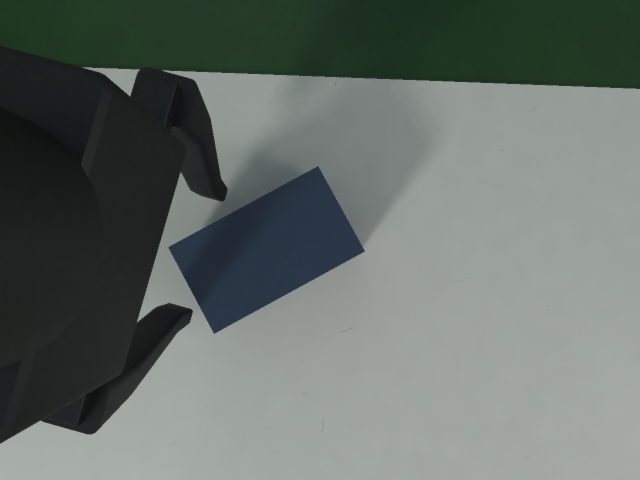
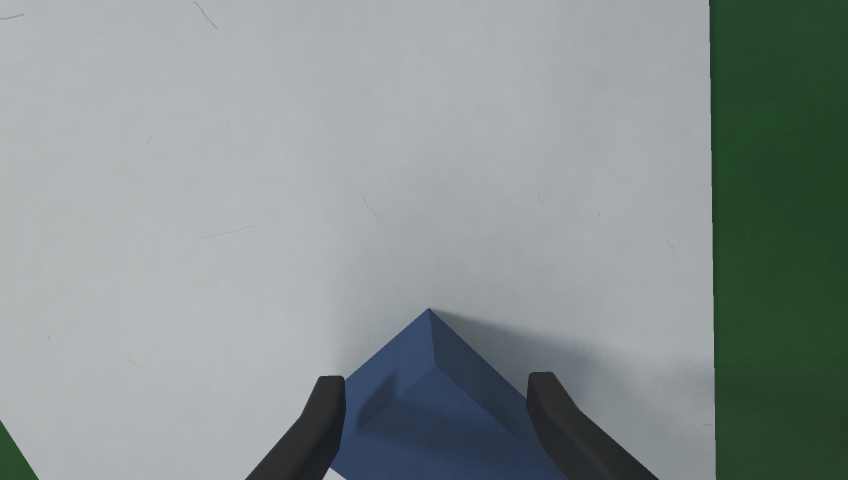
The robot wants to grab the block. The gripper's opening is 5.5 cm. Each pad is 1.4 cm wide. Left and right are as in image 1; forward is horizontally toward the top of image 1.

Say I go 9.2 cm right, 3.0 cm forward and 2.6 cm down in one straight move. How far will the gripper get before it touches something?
About 0.6 cm
